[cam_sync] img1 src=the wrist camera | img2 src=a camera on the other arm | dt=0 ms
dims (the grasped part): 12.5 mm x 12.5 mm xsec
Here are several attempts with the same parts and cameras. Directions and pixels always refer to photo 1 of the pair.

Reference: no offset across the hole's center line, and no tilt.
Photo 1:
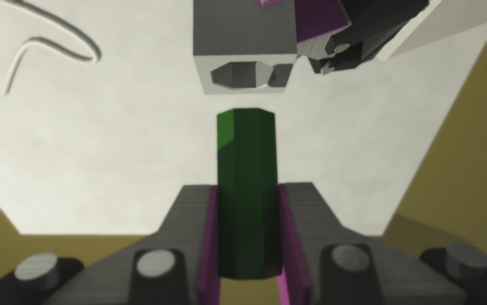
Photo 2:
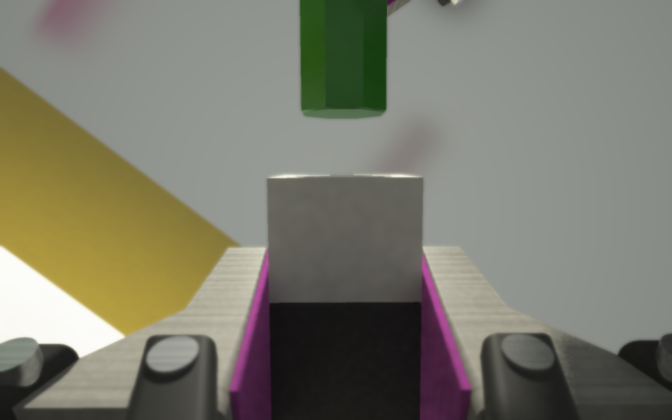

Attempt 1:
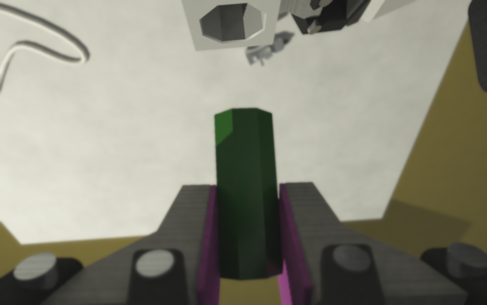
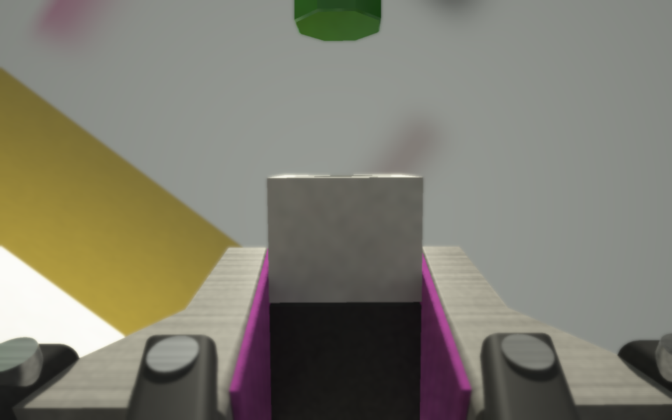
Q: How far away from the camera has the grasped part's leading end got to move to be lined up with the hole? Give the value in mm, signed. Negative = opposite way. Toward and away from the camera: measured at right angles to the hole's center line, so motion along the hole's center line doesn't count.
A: -0.7
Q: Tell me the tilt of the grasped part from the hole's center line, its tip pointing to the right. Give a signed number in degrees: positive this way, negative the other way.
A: 3
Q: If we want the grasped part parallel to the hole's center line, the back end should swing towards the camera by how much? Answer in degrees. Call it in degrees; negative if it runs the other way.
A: 0
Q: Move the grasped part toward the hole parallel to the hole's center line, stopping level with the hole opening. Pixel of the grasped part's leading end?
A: x=233, y=26
